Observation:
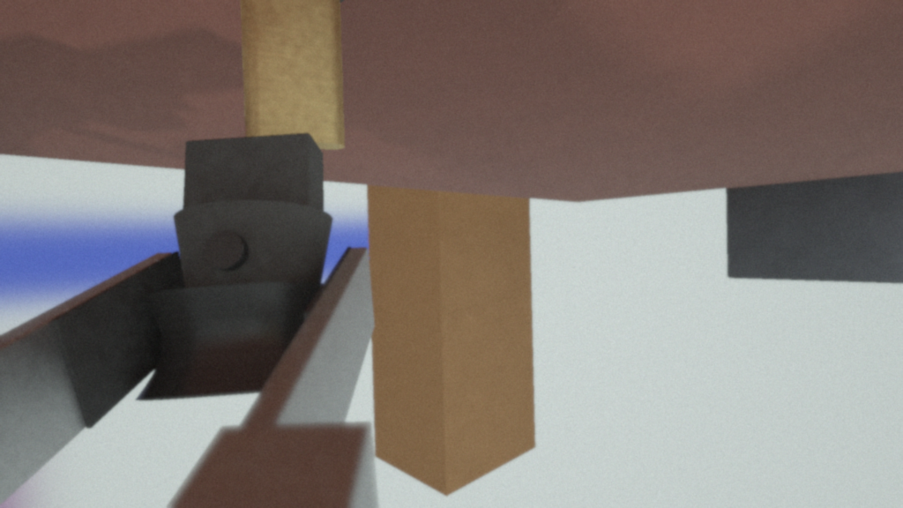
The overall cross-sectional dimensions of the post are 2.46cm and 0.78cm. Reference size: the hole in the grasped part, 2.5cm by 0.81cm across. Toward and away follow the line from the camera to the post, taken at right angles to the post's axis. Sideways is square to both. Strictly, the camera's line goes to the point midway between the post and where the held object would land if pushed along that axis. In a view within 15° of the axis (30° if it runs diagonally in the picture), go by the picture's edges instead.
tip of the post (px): x=297, y=144
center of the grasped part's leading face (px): x=257, y=147
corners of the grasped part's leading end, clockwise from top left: x=184, y=140, x=309, y=131, x=324, y=153, x=211, y=161
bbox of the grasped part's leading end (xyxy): [184, 131, 324, 161]
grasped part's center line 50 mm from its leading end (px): x=255, y=354
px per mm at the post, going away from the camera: 0.8
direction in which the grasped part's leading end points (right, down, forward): [-0.07, -0.98, 0.20]
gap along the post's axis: 2.0 mm
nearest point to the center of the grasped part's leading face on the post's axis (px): x=297, y=152
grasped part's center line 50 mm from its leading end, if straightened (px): x=265, y=349
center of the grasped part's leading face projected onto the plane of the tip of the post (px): x=257, y=139

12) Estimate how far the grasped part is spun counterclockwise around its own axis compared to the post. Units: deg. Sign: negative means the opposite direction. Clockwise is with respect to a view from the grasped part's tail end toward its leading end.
+24

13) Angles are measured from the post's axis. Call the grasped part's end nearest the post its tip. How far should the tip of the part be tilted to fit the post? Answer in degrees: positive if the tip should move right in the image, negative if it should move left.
-2°

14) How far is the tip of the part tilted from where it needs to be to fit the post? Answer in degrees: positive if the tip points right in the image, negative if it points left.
+2°

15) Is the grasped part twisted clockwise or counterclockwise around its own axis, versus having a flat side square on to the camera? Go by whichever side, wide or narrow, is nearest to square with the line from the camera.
counterclockwise

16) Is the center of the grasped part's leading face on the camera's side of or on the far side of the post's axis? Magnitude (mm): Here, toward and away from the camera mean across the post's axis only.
camera's side, 3.8 mm

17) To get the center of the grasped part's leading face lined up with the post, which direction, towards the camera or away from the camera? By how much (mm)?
away, 3.8 mm

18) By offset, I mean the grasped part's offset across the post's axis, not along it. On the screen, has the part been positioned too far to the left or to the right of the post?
It has been positioned too far to the left.

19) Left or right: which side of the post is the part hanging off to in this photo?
left

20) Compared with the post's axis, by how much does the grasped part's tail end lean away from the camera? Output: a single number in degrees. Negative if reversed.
-13

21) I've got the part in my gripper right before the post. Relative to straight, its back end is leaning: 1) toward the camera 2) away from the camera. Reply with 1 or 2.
1
